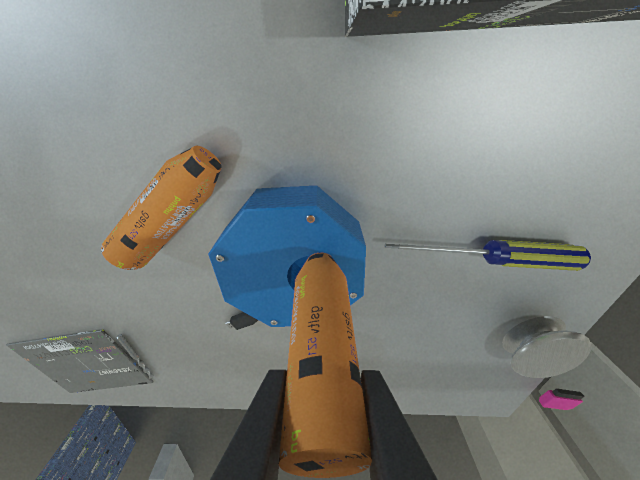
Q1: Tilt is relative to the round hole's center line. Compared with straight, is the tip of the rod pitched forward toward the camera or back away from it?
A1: The tip is pitched forward toward the camera.
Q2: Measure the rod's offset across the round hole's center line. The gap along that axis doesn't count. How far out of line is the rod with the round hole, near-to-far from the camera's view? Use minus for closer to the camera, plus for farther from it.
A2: -11.8 mm
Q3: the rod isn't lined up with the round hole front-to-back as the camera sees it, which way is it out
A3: forward, toward the camera
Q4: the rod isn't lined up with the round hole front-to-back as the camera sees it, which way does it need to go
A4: back, away from the camera
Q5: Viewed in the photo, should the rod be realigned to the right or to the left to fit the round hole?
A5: Left
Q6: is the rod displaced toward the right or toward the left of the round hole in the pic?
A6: toward the right
